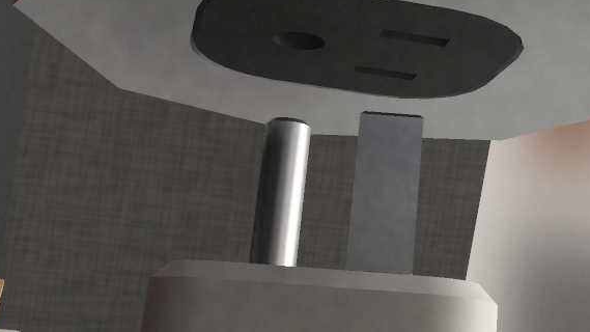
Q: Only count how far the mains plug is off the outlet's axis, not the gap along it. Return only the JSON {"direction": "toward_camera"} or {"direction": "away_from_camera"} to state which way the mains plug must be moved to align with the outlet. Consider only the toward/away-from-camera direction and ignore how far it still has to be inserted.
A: {"direction": "toward_camera"}

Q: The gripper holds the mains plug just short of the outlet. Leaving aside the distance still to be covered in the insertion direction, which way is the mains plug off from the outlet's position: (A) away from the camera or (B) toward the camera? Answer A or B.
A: A

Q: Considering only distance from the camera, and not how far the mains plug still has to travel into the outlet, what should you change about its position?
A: Move it closer to the camera
